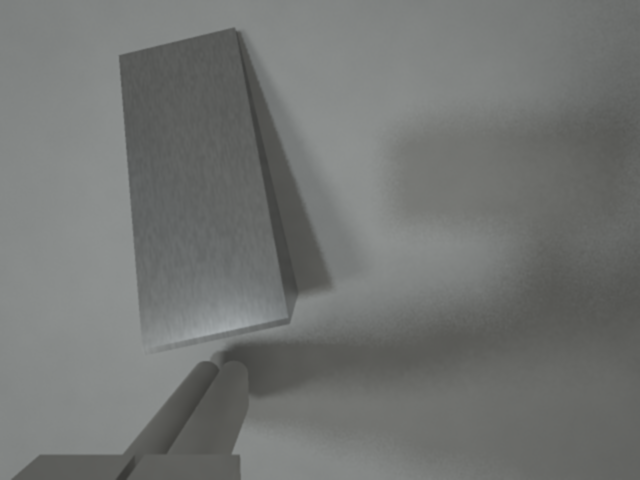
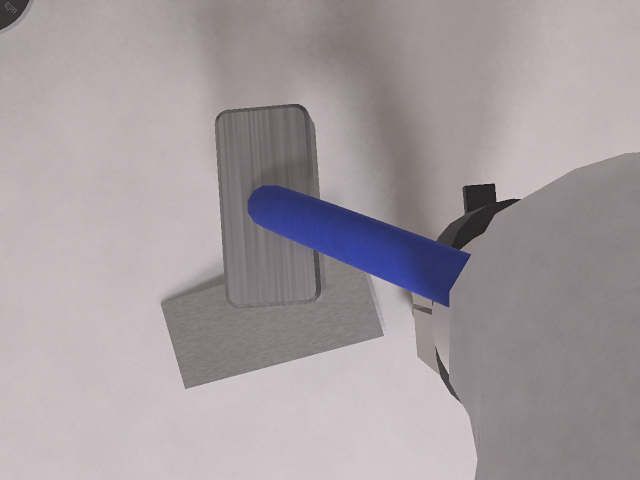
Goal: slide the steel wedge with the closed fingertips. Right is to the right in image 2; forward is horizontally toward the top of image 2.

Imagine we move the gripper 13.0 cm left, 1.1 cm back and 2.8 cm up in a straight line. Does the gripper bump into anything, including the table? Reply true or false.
true
